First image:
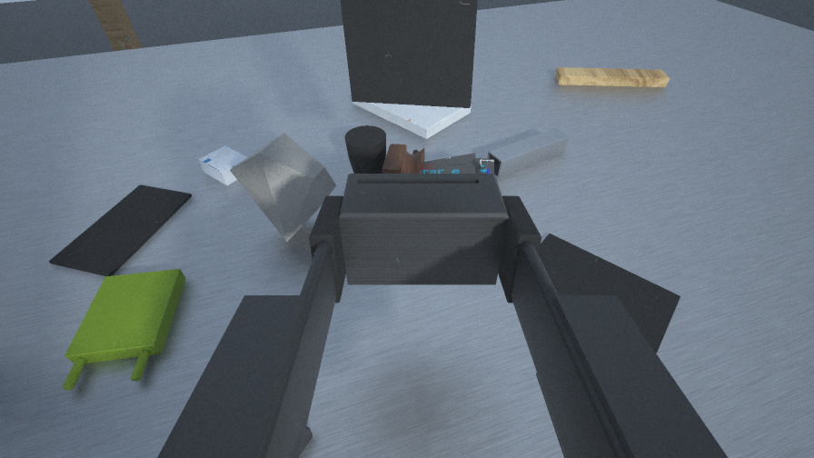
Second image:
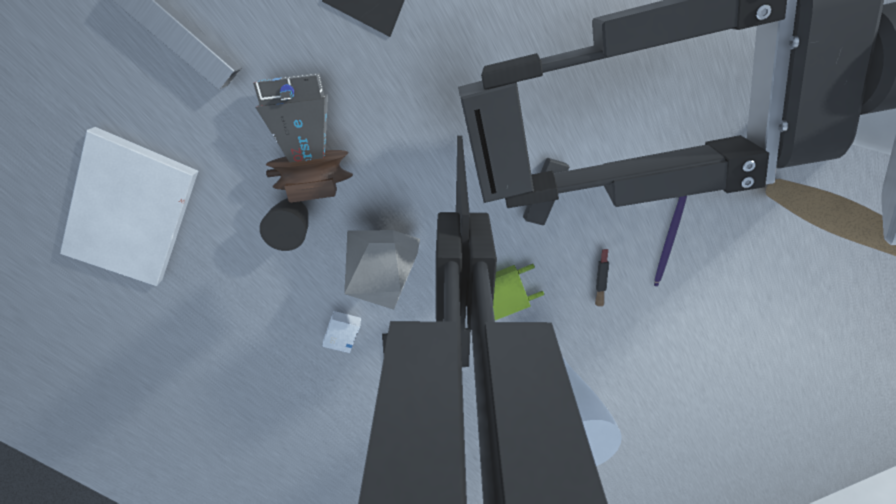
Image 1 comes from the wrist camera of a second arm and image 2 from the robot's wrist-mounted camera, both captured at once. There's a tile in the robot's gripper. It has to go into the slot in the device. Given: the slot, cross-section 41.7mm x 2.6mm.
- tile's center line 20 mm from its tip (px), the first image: [408, 40]
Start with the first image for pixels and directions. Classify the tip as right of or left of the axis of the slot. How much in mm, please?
3.2 mm left
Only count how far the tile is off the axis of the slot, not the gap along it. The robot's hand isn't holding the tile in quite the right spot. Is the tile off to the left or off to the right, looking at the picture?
It's off to the left.
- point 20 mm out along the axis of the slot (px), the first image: [419, 126]
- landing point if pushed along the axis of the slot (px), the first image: [409, 160]
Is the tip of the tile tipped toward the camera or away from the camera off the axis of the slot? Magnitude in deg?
1.6° toward
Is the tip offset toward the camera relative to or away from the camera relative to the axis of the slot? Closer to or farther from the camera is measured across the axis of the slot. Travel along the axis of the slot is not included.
away
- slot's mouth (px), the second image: [485, 153]
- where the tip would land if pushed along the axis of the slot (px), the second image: [456, 166]
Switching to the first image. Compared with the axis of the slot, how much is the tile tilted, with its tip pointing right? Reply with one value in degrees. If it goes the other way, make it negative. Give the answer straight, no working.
1.9
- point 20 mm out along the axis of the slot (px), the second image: [490, 166]
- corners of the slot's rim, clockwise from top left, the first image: [358, 179], [477, 179], [479, 183], [357, 183]
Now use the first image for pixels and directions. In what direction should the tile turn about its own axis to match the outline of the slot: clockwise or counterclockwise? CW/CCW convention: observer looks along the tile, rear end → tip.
counterclockwise
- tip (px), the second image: [458, 182]
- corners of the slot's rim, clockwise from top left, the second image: [474, 110], [479, 108], [496, 193], [491, 194]
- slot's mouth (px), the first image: [418, 181]
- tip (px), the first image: [409, 103]
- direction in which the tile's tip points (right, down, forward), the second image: [0.00, -0.52, 0.86]
